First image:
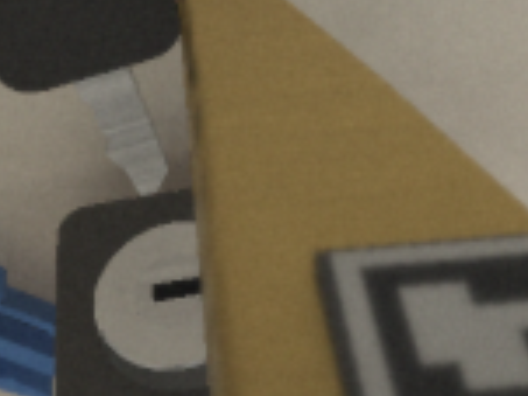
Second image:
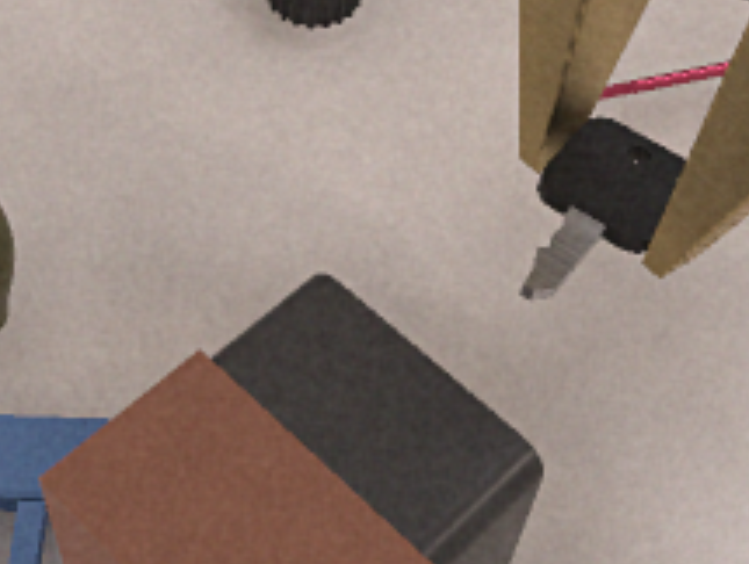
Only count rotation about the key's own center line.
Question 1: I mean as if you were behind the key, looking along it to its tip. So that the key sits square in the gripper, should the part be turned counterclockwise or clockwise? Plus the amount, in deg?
clockwise, 1°
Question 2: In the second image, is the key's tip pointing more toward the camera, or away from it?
toward
